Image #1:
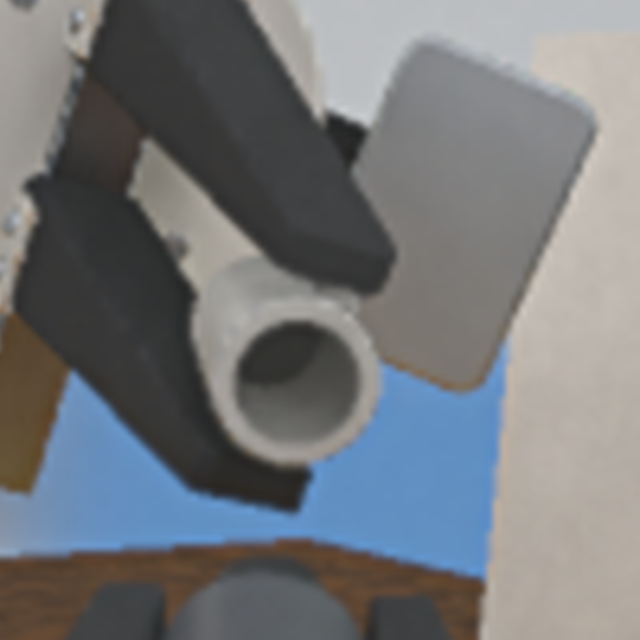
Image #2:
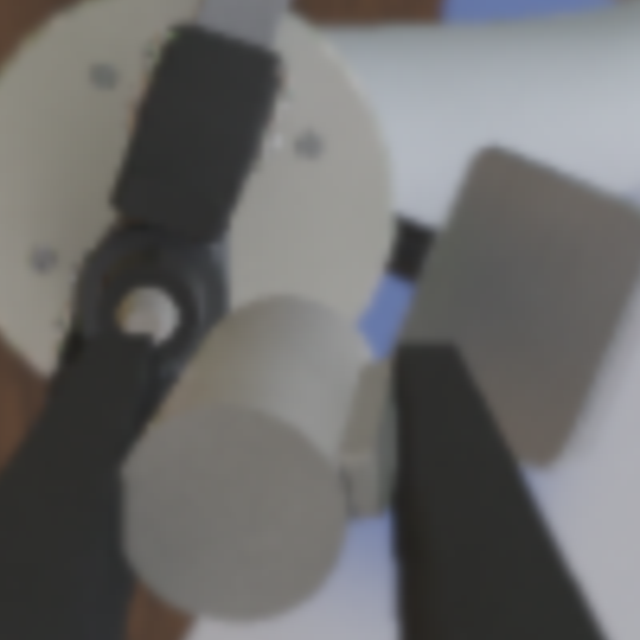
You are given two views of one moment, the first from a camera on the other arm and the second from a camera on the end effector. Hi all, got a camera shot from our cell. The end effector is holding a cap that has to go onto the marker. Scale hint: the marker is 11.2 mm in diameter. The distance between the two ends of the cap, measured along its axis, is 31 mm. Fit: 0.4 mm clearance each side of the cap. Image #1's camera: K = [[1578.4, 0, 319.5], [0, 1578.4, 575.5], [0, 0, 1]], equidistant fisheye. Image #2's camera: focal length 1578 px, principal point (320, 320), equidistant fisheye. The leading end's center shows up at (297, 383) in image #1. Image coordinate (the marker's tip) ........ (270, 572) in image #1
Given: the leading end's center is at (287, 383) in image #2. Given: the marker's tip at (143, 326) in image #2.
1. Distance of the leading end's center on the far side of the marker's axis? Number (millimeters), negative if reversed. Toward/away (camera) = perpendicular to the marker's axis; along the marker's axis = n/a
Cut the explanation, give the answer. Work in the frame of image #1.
-13

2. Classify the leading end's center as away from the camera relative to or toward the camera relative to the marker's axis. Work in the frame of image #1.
toward

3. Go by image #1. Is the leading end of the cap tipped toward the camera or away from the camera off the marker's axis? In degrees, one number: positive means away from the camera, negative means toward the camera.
-7

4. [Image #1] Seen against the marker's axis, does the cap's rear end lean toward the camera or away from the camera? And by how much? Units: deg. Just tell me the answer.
7° away

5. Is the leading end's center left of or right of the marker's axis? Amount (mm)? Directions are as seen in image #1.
1 mm right

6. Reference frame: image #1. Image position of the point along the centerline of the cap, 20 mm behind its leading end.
(273, 343)

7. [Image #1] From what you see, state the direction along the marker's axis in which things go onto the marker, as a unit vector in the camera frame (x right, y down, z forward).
[-0.01, 0.44, -0.90]

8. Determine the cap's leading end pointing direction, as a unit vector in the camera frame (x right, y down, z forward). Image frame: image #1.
[0.14, 0.33, -0.94]

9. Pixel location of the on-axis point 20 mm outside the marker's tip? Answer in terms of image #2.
(131, 367)

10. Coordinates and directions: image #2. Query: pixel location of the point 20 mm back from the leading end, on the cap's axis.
(254, 461)

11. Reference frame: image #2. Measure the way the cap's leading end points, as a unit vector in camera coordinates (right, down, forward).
[0.10, -0.25, 0.96]

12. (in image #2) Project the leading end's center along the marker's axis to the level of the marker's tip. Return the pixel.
(281, 355)

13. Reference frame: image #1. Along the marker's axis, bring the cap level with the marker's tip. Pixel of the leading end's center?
(294, 434)

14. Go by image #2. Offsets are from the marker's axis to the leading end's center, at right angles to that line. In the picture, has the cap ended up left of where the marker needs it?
No

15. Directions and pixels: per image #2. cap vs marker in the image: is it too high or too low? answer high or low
low
